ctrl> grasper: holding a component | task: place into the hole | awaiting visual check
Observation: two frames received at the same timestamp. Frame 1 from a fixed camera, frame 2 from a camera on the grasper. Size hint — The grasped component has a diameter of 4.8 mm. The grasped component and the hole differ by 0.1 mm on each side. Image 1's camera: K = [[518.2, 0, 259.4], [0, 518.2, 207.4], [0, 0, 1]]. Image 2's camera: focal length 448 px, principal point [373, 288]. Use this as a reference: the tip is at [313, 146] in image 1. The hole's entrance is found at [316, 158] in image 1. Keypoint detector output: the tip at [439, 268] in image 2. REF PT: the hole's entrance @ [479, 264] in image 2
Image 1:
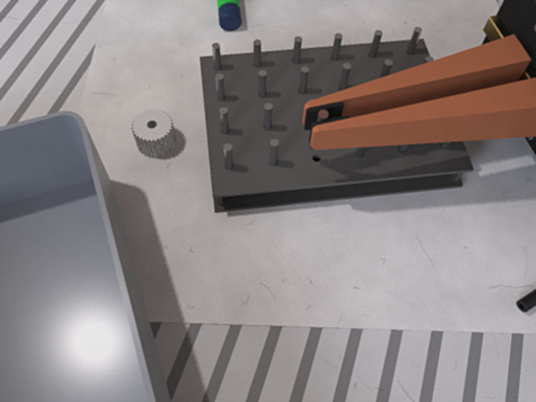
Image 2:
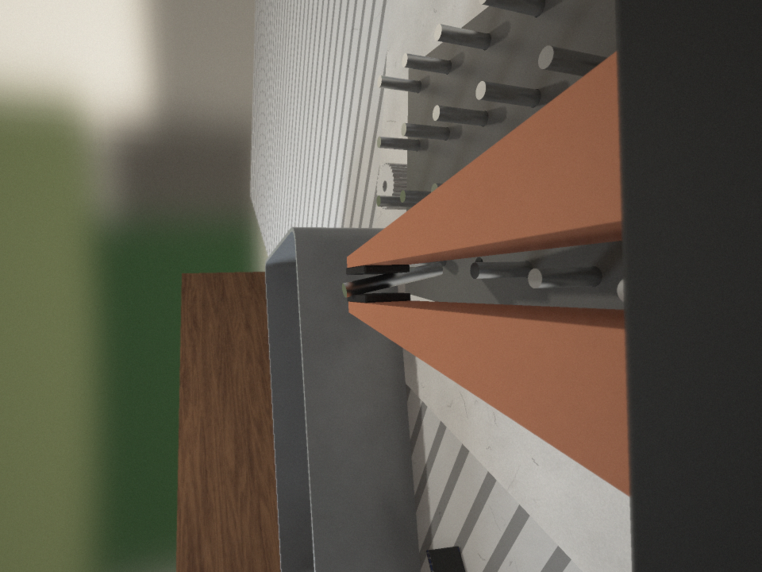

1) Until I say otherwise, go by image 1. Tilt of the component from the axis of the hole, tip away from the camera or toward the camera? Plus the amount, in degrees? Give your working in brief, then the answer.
If it were straight, the component would be seen about 36° from end-on
It's seen about 27° from end-on
Its back end leans 36 - 27 = 9° toward the camera, so its tip points away from the camera
So: away, 9 deg
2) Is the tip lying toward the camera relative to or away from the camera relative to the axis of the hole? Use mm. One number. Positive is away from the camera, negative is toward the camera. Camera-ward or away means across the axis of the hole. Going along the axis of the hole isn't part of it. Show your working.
Image 1: tip at [313, 146], hole at [316, 158]
Image 2: tip at [439, 268], hole at [479, 264]
Let g be the gap along the axis, d the offset away from image 1's camera, and s the offset to the right in image 1
s ≈ -3.0 mm
In image 1 it looks 5.9 mm out along the axis: 0.58 g + 0.82 d + 0.01 s = 5.9
In image 2 it looks 13.5 mm out along the axis: 0.82 g - 0.22 d - 0.52 s = 13.5
Solving: g = 13.9 mm, d = -2.6 mm
So: -2.6
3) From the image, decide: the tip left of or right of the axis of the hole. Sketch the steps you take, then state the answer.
Tip at [313, 146], hole at [316, 158]
Gap along the axis ≈ 13.9 mm
Pushed straight in, it lands at [310, 160]
Its miss has a component of 5.3 px left
Scale that way ≈ 1.78 px/mm
Offset = 5.3 / 1.78 = 3.0 mm
So: left
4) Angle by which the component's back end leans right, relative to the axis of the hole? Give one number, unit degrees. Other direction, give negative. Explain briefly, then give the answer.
Tip at [313, 146]
30 mm back along its center line: [321, 119]
If it were straight, that would be at [319, 110]
The difference has a component of 3.6 px right
At about 2.06 px/mm, that's 3.6 / 2.06 = 1.7 mm
Its back end leans asin(1.7 / 30) = 3° that way, so its tip points left
So: 3
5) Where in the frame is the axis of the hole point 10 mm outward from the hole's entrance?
[318, 147]
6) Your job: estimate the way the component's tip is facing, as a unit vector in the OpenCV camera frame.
[-0.04, 0.32, 0.95]
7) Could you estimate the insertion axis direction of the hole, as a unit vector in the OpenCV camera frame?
[-0.01, 0.49, 0.87]
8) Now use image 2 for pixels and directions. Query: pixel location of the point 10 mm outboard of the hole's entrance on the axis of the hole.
[454, 264]
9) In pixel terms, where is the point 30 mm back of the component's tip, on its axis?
[360, 286]
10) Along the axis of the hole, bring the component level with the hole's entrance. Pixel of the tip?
[473, 267]
